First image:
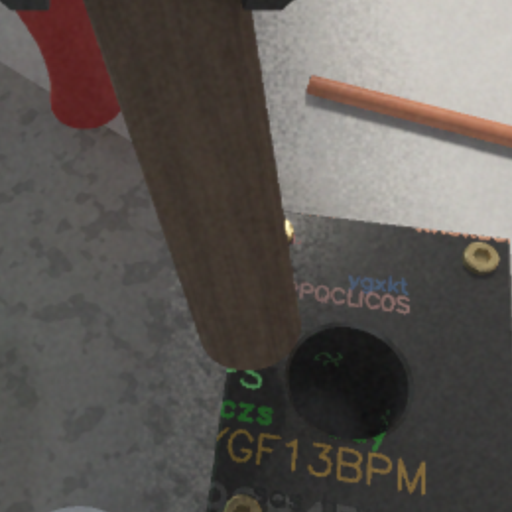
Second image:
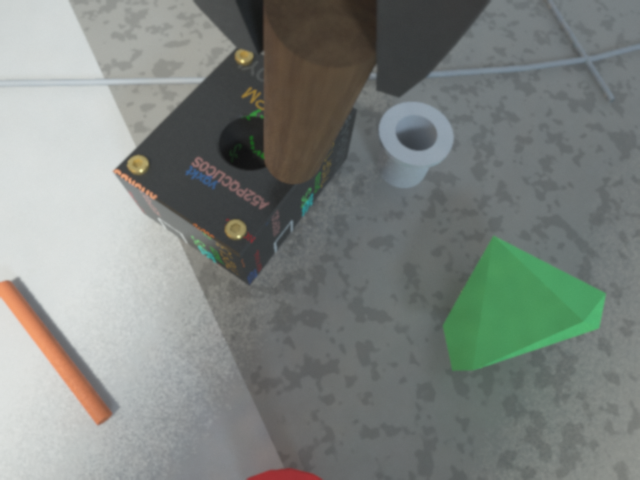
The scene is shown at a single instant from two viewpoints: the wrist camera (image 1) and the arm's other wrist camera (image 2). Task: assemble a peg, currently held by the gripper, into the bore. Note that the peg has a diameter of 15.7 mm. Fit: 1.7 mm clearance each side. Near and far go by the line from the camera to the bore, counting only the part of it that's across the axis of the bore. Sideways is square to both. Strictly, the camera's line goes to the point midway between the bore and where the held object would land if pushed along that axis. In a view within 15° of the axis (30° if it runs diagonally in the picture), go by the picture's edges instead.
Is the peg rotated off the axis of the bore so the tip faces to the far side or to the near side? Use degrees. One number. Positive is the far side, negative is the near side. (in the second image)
18

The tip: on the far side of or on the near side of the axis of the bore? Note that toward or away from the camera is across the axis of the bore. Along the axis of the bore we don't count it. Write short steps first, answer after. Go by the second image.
The second image: tip at x=293, y=155, bore at x=250, y=141
The first image: tip at x=249, y=327, bore at x=348, y=380
Let g be the gap along the axis, d the offset away from the second image's camera, and s the offset to the right in the second image
s ≈ 11.7 mm
In the second image it looks -5.1 mm out along the axis: 0.55 g + 0.83 d - 0.06 s = -5.1
In the first image it looks -0.8 mm out along the axis: 0.36 g - 0.4 d - 0.84 s = -0.8
Solving: g = 11.1 mm, d = -12.6 mm
=> Near side

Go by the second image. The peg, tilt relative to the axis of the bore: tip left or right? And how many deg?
Left, 2°
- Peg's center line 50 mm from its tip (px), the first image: x=178, y=46
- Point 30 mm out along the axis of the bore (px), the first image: x=392, y=306
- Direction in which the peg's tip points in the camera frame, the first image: [0.26, 0.65, 0.71]
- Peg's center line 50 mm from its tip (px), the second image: x=312, y=78
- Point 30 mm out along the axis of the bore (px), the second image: x=239, y=70
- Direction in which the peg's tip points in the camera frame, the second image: [-0.13, 0.07, 0.99]
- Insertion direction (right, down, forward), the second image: [-0.07, 0.37, 0.93]
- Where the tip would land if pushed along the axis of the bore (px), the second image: x=293, y=175
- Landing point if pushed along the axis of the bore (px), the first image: x=245, y=351

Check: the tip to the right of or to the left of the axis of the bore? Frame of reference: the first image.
Left
